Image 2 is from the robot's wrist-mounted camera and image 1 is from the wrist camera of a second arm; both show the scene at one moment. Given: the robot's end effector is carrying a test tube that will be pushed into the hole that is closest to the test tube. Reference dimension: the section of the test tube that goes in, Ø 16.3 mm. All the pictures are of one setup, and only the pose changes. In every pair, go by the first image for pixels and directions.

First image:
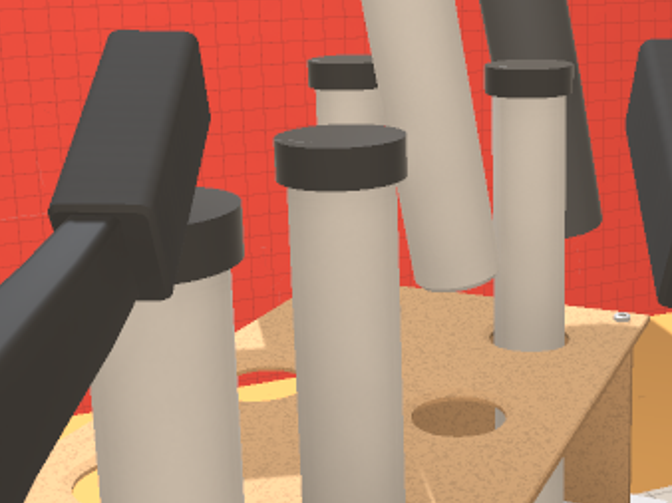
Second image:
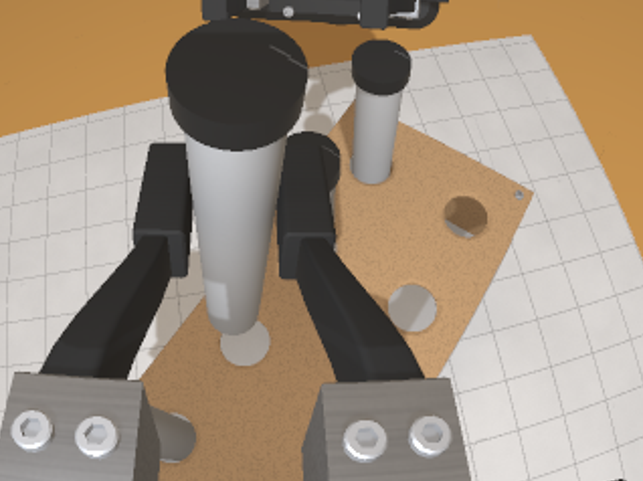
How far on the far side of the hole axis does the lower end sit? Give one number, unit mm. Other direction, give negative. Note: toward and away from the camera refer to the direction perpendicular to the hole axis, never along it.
-2.7
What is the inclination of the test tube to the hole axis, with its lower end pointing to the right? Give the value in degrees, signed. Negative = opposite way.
8.9

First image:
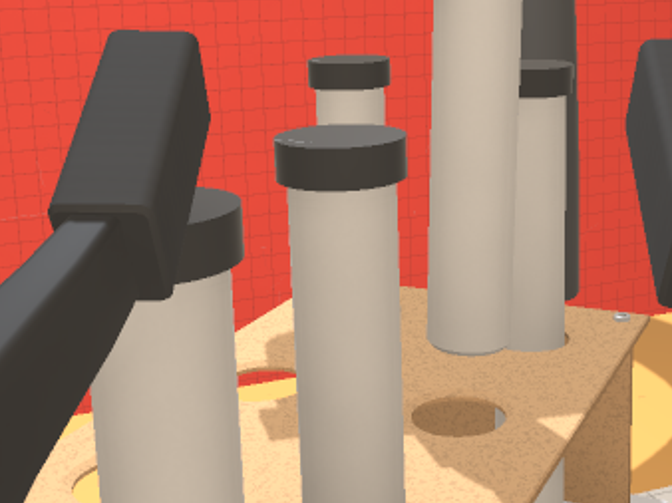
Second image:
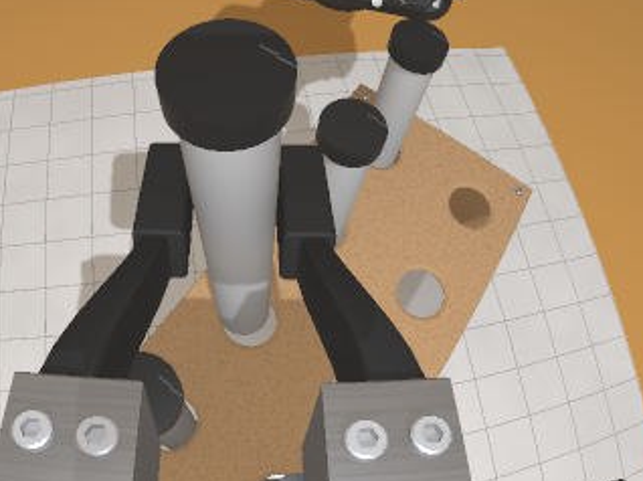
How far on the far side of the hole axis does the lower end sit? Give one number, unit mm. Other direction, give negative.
1.9
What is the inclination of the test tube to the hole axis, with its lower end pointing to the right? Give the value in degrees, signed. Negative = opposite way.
-2.3

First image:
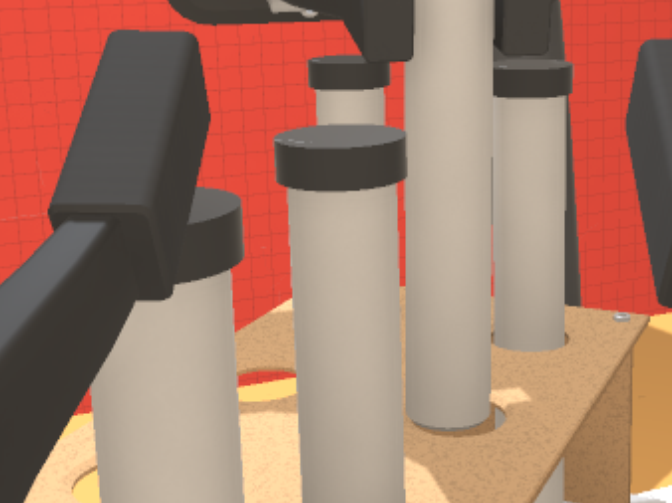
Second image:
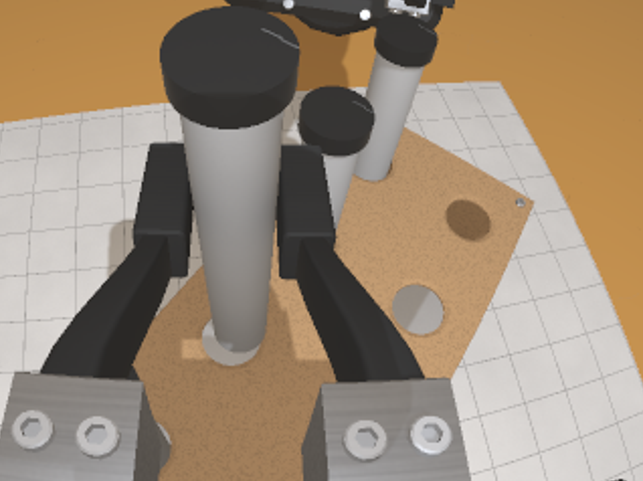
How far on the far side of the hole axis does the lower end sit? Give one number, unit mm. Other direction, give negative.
-2.9
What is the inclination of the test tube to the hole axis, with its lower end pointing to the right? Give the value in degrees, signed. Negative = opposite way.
-1.1
